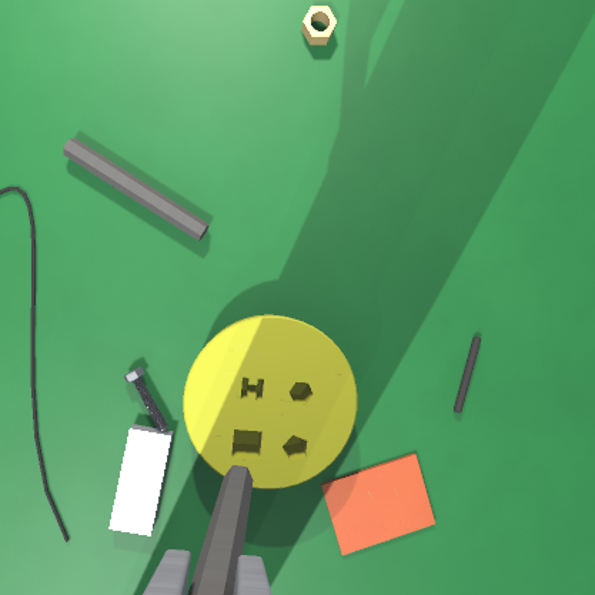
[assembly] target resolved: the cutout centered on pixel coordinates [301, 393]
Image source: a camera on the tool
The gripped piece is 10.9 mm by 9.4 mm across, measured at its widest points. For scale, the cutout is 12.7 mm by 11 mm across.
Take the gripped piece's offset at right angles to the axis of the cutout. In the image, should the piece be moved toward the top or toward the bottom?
Top
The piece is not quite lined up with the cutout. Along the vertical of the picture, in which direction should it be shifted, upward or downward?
Upward
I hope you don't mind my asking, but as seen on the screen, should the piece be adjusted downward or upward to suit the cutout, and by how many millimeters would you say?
Upward, 18.6 mm
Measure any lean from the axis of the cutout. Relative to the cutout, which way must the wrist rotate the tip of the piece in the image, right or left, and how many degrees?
Left, 4 degrees
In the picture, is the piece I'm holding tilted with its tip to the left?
No
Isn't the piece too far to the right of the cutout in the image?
No
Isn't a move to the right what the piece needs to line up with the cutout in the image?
Yes
